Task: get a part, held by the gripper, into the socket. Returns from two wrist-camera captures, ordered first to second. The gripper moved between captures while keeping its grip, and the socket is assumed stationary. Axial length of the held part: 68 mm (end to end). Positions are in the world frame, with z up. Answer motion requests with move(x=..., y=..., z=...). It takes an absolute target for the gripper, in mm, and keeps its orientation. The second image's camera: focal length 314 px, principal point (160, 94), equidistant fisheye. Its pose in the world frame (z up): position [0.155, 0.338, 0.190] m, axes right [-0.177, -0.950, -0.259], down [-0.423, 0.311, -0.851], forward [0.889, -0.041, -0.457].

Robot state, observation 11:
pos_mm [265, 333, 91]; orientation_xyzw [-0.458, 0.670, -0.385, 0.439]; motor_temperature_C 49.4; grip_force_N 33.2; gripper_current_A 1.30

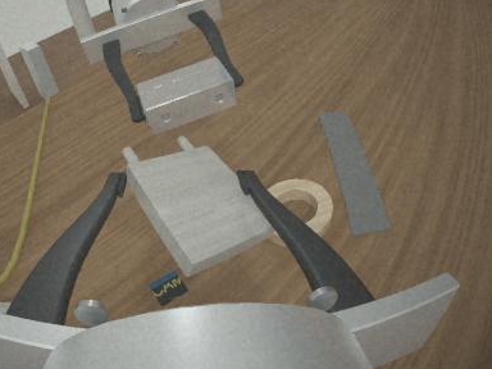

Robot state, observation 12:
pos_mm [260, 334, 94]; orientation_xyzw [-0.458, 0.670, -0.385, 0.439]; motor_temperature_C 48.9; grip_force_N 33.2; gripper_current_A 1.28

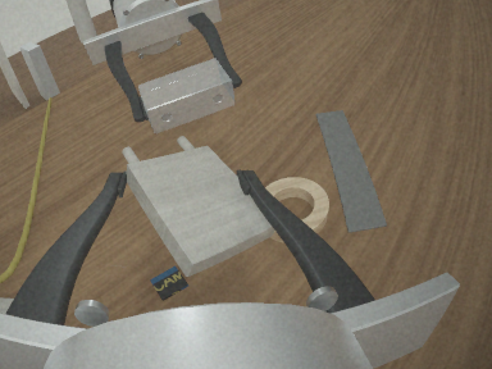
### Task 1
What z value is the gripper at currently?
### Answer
94 mm
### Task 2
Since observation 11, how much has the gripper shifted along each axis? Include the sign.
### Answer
[-5, 1, 3]
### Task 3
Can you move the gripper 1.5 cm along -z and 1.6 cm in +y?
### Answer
move(x=260, y=350, z=79)
